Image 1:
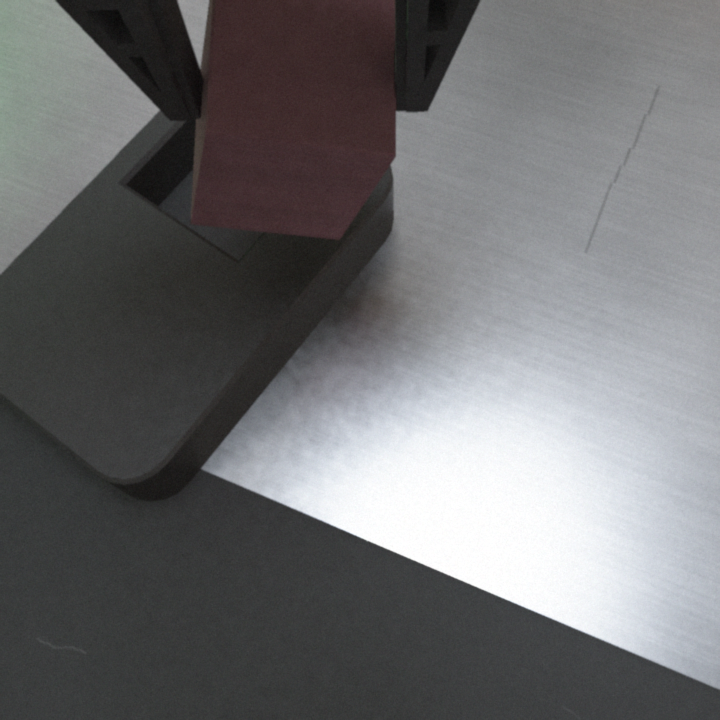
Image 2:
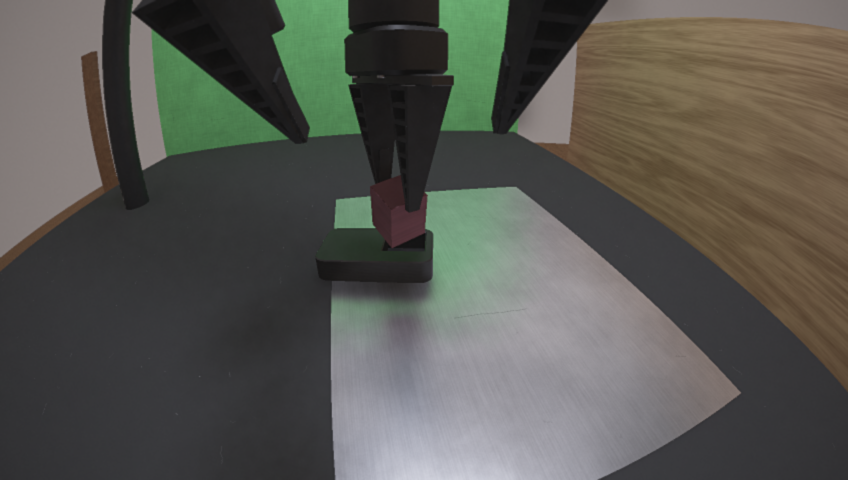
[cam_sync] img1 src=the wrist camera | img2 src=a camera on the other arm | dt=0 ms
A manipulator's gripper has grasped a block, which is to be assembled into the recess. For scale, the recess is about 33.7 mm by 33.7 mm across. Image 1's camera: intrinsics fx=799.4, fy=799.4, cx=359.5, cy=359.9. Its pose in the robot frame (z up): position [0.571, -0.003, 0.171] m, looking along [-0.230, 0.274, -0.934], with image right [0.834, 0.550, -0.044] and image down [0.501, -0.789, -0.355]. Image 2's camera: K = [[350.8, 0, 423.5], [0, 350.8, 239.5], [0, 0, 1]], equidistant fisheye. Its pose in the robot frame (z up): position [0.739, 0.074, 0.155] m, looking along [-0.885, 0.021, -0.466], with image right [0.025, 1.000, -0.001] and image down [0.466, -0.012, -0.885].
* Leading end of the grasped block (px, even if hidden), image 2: (398, 228)
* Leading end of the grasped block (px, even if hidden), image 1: (268, 163)
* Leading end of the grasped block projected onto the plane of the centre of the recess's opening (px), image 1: (282, 215)
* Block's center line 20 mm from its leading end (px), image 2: (398, 209)
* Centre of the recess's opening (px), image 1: (227, 166)
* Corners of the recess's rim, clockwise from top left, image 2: (387, 231), (425, 231), (424, 250), (382, 250)
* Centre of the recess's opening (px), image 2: (404, 240)
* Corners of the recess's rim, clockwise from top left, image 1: (219, 82), (331, 150), (237, 258), (124, 182)
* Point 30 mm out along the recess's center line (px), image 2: (403, 207)
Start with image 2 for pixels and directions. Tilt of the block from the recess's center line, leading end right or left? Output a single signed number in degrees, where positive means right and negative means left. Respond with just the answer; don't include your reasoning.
-2
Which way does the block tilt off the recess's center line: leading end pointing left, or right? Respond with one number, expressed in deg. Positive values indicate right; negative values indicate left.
-2
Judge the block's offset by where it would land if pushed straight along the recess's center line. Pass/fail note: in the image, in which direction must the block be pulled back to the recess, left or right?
Right
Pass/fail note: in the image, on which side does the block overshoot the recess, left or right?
Left
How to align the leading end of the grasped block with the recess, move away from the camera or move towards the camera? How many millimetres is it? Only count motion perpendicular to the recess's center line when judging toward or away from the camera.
17.8 mm away
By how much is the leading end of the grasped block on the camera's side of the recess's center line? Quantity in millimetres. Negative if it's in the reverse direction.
17.8
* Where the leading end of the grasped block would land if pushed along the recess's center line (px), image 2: (399, 251)
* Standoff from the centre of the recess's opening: 19.6 mm
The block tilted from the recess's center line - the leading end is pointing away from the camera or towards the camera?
Away
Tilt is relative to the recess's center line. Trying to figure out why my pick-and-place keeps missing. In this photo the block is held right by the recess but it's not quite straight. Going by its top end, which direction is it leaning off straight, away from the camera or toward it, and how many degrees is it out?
Toward the camera, 20°
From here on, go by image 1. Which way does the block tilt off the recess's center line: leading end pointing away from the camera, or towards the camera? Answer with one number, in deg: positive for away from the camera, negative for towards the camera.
14
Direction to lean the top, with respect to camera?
Away from the camera.
